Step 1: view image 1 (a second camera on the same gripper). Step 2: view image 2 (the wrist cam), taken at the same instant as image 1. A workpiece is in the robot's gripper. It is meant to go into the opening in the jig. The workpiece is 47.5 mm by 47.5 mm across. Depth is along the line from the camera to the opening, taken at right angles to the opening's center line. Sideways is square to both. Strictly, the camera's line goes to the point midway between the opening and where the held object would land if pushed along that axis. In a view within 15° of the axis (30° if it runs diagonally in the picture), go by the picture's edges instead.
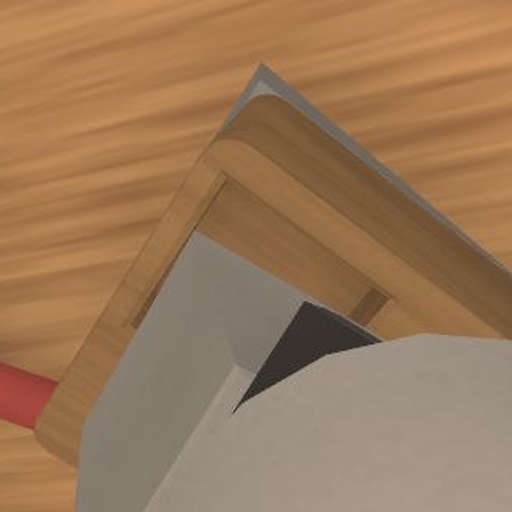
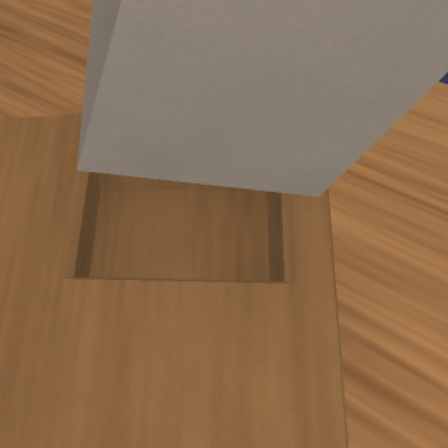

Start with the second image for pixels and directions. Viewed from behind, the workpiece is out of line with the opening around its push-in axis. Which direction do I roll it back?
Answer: Clockwise
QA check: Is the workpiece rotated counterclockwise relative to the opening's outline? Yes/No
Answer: Yes
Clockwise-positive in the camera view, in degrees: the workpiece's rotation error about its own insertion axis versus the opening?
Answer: -2°
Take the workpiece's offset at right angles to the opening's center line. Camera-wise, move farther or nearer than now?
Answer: Farther
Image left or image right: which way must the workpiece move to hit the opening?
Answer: Image left
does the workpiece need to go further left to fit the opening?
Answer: yes
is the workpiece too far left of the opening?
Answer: no
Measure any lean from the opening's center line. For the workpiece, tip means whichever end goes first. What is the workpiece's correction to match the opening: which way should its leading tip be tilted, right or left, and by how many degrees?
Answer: Right, 15 degrees
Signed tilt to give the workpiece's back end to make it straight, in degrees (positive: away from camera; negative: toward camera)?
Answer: +12°
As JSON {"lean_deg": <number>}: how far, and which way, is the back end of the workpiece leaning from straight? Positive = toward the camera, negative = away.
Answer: {"lean_deg": 12}
